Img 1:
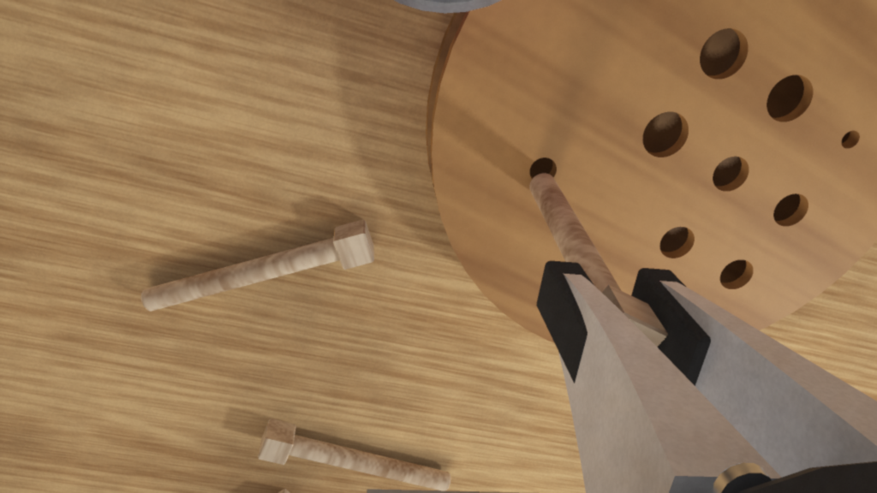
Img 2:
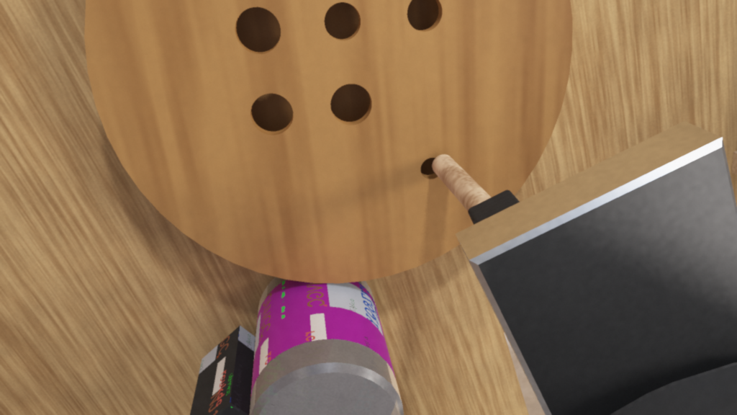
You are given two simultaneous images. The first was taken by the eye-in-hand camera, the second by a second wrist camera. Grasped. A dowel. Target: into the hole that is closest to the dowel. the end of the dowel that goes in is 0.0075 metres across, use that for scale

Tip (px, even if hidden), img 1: (542, 184)
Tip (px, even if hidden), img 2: (442, 164)
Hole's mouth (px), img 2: (431, 168)
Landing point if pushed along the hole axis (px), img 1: (541, 182)
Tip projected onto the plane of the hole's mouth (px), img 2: (441, 162)
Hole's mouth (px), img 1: (543, 170)
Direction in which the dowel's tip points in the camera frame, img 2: [-0.18, -0.40, 0.90]
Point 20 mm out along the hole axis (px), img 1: (561, 197)
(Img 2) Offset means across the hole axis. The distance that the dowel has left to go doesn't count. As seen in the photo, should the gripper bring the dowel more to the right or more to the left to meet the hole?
It should bring it more to the left.
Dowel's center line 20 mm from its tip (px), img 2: (461, 185)
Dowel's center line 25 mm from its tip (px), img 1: (563, 223)
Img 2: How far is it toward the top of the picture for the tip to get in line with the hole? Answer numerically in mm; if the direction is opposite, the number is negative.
-1.8
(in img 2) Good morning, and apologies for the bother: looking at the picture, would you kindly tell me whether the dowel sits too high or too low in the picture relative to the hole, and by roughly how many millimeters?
Too high, by 1.8 mm
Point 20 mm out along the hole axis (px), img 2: (447, 189)
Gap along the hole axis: 1.3 mm
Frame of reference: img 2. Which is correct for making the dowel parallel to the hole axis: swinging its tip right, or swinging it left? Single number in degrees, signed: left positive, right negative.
-2
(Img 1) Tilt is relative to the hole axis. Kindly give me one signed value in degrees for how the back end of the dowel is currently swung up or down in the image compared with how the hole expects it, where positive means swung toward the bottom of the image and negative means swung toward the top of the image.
+2°
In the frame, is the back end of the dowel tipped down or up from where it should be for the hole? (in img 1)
down
